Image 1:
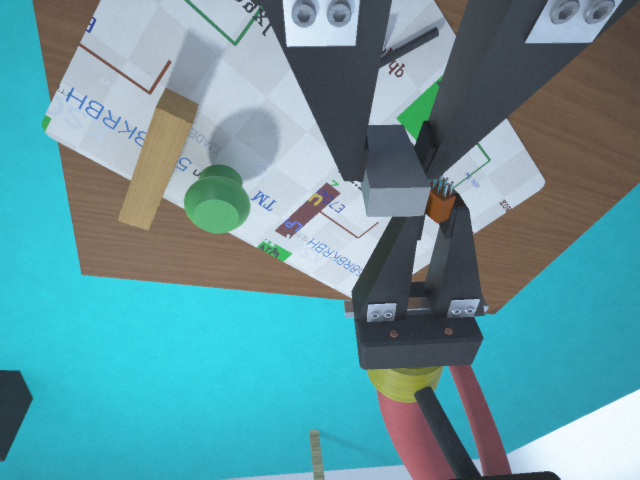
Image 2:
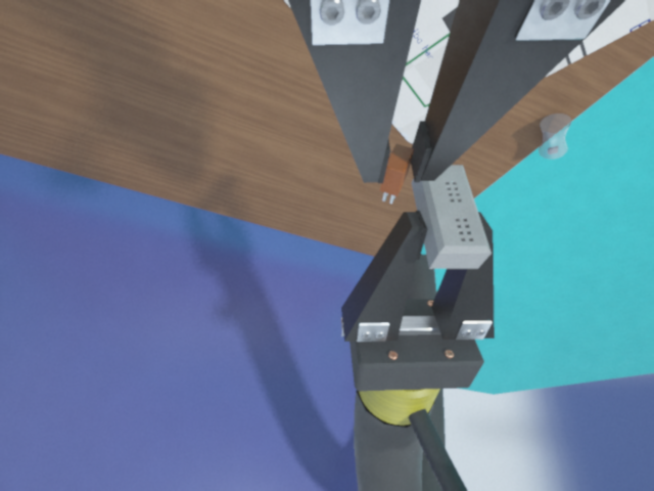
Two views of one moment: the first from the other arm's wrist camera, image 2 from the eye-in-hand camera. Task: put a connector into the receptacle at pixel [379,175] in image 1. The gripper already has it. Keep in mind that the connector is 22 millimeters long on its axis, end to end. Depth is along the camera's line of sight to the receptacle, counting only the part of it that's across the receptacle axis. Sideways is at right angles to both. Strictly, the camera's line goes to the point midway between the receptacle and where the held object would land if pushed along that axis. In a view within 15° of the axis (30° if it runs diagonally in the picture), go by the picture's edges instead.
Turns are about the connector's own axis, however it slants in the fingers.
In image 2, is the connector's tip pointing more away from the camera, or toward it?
away
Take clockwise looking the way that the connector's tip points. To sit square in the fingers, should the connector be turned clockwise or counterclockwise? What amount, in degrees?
counterclockwise, 26°
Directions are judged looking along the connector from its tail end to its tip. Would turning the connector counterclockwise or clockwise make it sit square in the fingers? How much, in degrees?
counterclockwise, 26°
